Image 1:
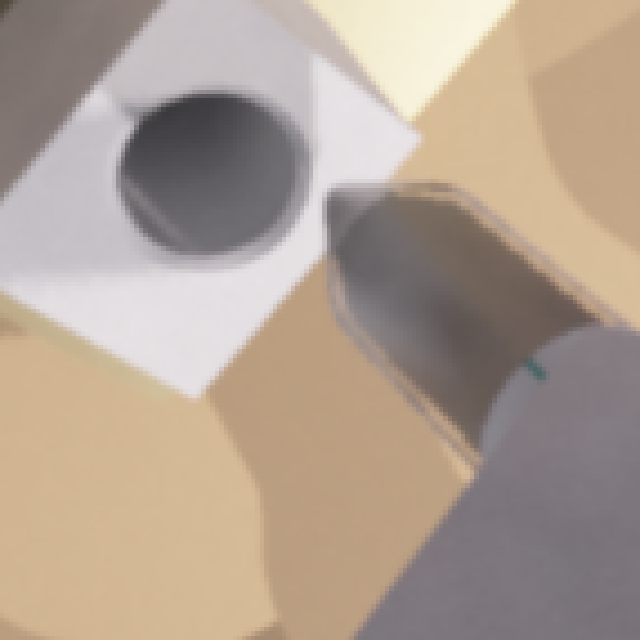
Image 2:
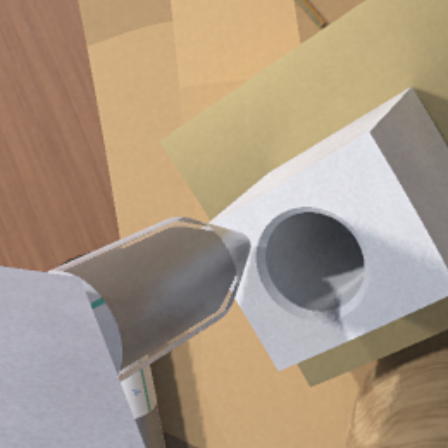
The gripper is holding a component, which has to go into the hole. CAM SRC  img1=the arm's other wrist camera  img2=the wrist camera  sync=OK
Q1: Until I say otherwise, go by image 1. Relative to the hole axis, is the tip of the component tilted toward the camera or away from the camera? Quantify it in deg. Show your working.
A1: Tip at [342, 202]
50 mm back along its center line: [505, 355]
If it were straight, that would be at [446, 366]
The difference has a component of 22.3 px away from the camera
At about 6.2 px/mm, that's 22.3 / 6.2 = 3.6 mm
Its tail end leans asin(3.6 / 50) = 4° that way, so its tip points toward the camera
So: 4° toward
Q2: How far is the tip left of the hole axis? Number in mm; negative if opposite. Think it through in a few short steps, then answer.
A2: Tip at [342, 202], hole at [211, 181]
Gap along the axis ≈ 8.0 mm
Pushed straight in, it lands at [328, 181]
Its miss has a component of 102.9 px right
Scale that way ≈ 6.46 px/mm
Offset = 102.9 / 6.46 = 15.9 mm
So: -15.9
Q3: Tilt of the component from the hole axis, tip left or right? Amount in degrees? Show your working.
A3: Tip at [342, 202]
50 mm back along its center line: [505, 355]
If it were straight, that would be at [446, 366]
The difference has a component of 59.2 px right
At about 7.75 px/mm, that's 59.2 / 7.75 = 7.6 mm
Its tail end leans asin(7.6 / 50) = 9° that way, so its tip points left
So: 9° left
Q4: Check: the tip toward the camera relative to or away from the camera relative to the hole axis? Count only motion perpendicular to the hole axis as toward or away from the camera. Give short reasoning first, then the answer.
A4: Image 1: tip at [342, 202], hole at [211, 181]
Image 2: tip at [239, 244], hole at [312, 265]
Let g be the gap along the axis, d the offset away from image 1's camera, and s the offset to the right in image 1
s ≈ 15.9 mm
In image 1 it looks 10.7 mm out along the axis: 0.44 g + 0.89 d - 0.07 s = 10.7
In image 2 it looks 7.7 mm out along the axis: 0.46 g - 0.64 d + 0.62 s = 7.7
Solving: g = 8.2 mm, d = 9.2 mm
So: away
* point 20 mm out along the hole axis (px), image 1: [238, 239]
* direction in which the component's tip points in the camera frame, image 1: [-0.53, -0.49, 0.69]
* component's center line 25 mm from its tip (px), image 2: [186, 273]
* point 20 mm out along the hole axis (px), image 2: [288, 295]
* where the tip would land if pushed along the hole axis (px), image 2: [250, 234]
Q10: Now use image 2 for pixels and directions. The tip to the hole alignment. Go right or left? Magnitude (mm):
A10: 18.1 mm right
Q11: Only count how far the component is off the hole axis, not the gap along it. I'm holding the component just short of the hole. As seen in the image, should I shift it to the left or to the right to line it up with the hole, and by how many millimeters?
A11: To the right, 18.1 mm
